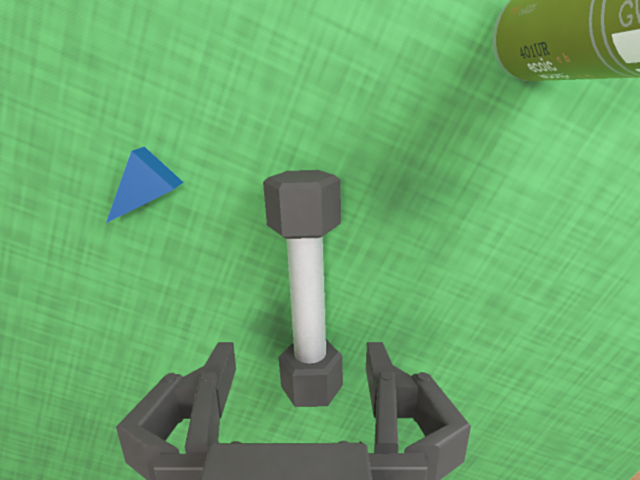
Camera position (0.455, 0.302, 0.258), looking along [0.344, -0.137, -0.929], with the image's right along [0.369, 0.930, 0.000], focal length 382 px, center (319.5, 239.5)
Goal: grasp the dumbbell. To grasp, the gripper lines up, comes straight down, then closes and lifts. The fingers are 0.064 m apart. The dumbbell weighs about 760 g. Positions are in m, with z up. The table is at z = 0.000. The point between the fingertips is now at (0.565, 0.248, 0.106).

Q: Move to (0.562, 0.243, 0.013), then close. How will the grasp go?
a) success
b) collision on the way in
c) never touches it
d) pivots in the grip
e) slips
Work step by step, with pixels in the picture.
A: Open fingertips: (252, 270) and (342, 270)
Their height above the table: 0.013 m
Way in: clear.
The fingers overlap it by 0.020 m from their tips.
Width at the pads: 0.024 m
Once gripped, the pads press on it head-on.
Weight: about 760 g
Center of mass: (307, 294), 0.015 m horizontally from the middle of where it's gripped
The pads can hold that.
Answer: a
